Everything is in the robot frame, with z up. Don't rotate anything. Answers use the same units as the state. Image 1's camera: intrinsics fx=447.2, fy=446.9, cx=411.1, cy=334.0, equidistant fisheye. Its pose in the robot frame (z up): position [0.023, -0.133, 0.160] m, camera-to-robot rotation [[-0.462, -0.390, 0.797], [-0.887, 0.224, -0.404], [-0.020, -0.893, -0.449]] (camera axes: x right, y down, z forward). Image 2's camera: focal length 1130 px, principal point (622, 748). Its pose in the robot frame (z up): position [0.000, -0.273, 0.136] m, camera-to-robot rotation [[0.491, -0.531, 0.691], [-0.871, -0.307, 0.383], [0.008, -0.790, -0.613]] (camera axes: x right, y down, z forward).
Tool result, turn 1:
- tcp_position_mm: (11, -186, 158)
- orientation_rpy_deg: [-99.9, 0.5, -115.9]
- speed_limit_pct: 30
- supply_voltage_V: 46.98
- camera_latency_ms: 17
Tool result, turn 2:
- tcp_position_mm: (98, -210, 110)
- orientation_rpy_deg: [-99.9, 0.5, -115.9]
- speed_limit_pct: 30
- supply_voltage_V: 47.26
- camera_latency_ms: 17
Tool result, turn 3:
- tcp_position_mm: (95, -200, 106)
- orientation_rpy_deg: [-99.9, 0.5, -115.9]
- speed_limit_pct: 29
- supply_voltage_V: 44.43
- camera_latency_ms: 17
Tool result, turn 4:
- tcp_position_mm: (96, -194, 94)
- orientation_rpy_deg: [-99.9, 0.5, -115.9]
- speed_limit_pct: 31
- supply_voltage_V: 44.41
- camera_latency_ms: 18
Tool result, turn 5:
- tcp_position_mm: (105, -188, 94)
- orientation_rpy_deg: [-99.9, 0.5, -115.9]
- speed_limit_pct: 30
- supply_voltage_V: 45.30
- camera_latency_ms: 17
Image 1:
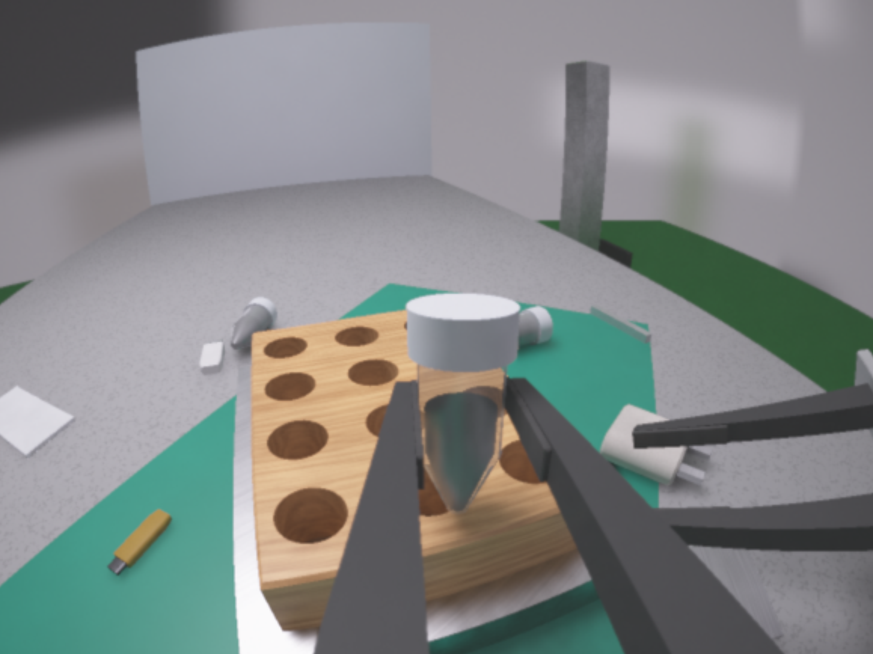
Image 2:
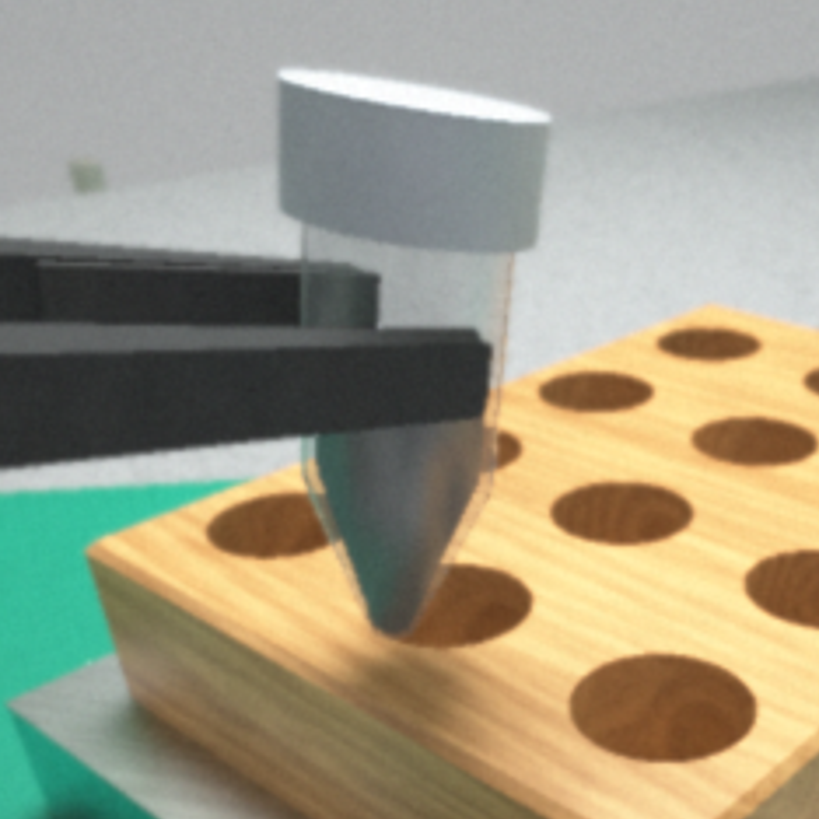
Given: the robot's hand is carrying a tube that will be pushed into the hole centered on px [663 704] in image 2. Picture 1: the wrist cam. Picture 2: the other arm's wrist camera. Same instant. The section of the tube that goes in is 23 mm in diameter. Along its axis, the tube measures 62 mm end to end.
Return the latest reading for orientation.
[-99.9, 0.5, -115.9]
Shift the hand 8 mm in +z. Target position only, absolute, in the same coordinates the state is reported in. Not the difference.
(105, -188, 102)
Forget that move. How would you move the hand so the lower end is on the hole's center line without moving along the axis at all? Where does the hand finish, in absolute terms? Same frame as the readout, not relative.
(113, -225, 94)
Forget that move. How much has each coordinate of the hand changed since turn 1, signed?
(94, -2, -64)
